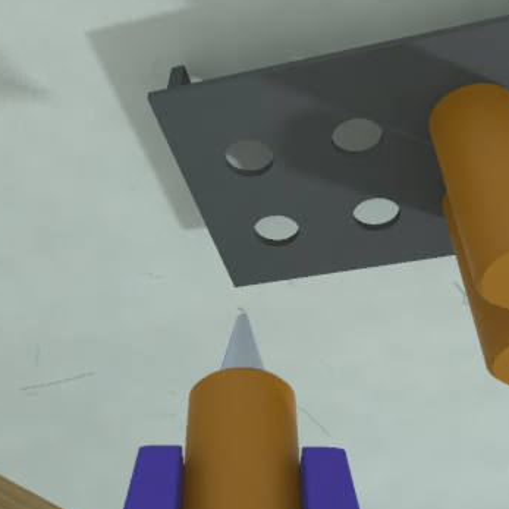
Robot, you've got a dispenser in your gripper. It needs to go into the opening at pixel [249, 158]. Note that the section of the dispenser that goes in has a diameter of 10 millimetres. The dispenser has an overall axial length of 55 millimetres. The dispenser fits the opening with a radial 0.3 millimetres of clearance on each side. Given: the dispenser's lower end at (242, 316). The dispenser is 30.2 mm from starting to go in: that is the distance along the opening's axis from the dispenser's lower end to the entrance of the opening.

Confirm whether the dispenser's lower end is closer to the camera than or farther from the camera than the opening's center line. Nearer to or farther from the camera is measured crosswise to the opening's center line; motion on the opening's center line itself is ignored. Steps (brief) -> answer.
Leading end at (242, 316), opening at (249, 158)
Gap along the axis ≈ 30.2 mm
Pushed straight in, it lands at (248, 200)
Its miss has a component of 41.4 px farther from the camera
Scale that way ≈ 3.29 px/mm
Offset = 41.4 / 3.29 = 12.6 mm
Final answer: farther

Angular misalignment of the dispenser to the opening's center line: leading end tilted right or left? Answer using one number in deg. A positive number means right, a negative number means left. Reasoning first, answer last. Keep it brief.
Leading end at (242, 316)
30 mm back along its center line: (241, 488)
If it were straight, that would be at (234, 488)
The difference has a component of 7.1 px right
At about 6.58 px/mm, that's 7.1 / 6.58 = 1.1 mm
Its rear end leans asin(1.1 / 30) = 2° that way, so its leading end points left
Final answer: -2

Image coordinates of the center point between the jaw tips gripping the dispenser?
(241, 465)

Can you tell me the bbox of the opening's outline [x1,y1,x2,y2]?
[224, 140, 273, 176]

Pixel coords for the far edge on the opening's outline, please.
(248, 176)

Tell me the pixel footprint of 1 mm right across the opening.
4.7

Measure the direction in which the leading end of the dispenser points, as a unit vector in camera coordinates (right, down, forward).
[0.01, -0.57, 0.82]

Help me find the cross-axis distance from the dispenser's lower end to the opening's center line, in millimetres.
12.6 mm
